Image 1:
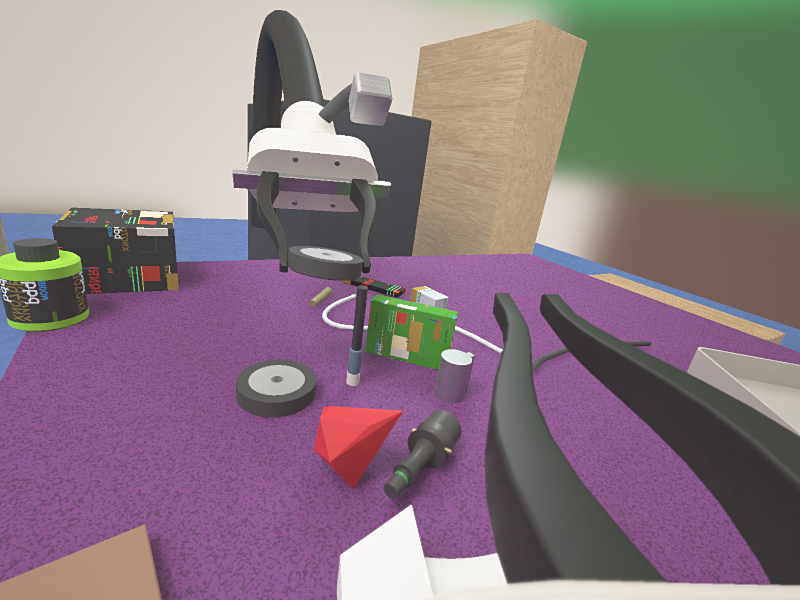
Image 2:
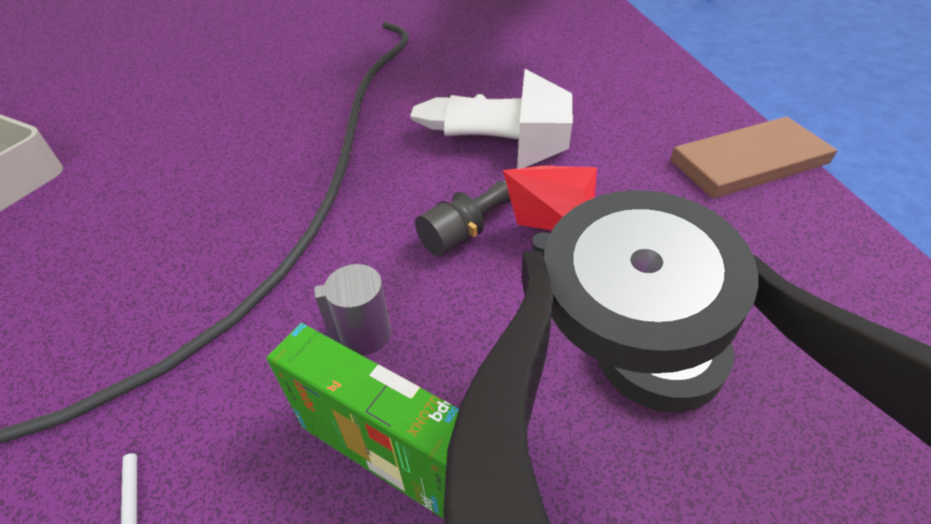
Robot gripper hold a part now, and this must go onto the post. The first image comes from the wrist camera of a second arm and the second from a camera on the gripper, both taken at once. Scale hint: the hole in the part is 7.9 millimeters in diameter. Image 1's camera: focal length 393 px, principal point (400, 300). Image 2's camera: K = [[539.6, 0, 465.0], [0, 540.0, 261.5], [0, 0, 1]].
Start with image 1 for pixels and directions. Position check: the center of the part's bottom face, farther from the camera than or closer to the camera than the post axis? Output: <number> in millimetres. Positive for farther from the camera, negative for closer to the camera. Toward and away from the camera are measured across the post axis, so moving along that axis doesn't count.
18
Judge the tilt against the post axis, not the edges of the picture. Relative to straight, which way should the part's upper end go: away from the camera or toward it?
Its upper end should go toward the camera.
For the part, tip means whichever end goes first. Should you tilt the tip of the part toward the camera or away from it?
away
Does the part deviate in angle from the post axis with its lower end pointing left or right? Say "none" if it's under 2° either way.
left
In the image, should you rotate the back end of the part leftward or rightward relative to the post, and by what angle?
Leftward, 4°
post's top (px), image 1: (362, 287)
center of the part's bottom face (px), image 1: (324, 270)
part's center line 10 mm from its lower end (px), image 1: (326, 256)
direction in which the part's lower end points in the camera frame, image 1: [-0.19, 0.95, 0.26]
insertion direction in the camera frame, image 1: [-0.13, 0.93, 0.35]
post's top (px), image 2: (544, 240)
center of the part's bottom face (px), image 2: (639, 288)
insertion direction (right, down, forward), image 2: [0.03, 0.69, 0.72]
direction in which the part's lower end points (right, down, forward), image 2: [0.10, 0.63, 0.77]
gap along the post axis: 4 mm
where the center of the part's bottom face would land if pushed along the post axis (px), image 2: (637, 297)
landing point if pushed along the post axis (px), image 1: (324, 275)
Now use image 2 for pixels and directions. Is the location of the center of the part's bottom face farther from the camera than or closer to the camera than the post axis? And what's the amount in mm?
15 mm closer
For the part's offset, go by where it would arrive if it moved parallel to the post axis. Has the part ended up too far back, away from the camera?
No
